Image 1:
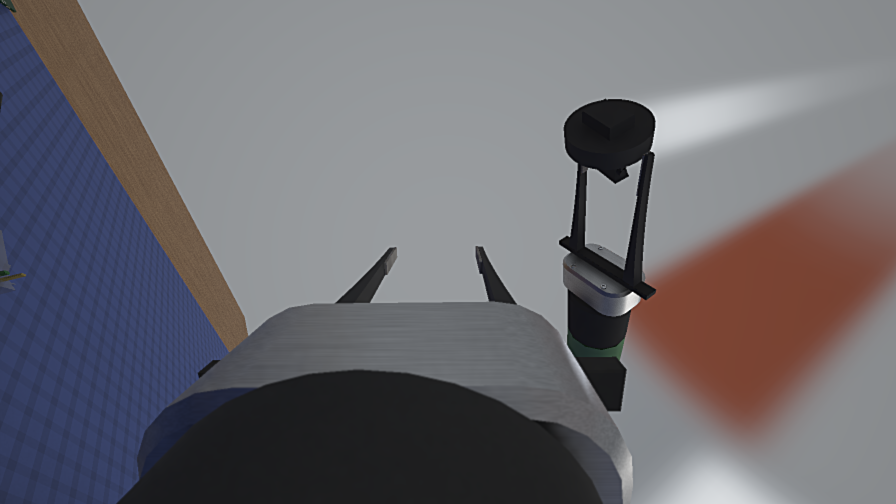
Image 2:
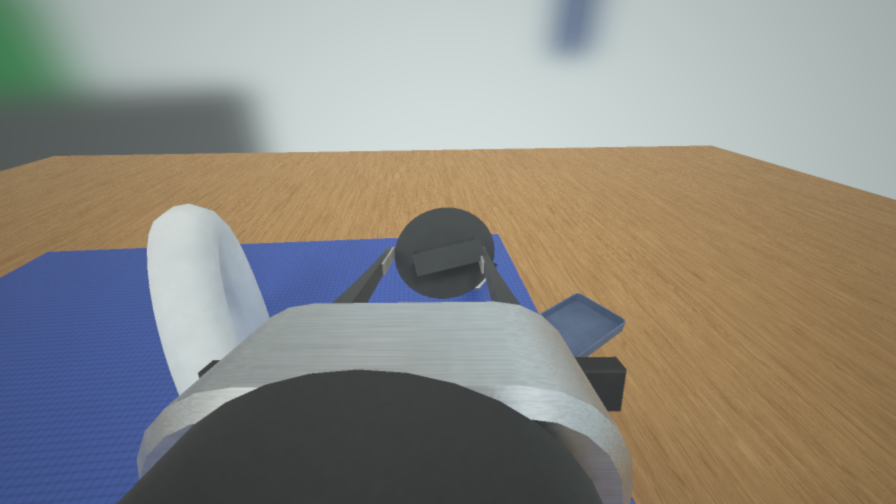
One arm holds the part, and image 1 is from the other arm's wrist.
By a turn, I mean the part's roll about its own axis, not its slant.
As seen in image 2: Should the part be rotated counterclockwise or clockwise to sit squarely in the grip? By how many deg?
Clockwise, 12 degrees
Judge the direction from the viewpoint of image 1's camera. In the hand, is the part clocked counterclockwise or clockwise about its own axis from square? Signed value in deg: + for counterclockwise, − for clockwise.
-12
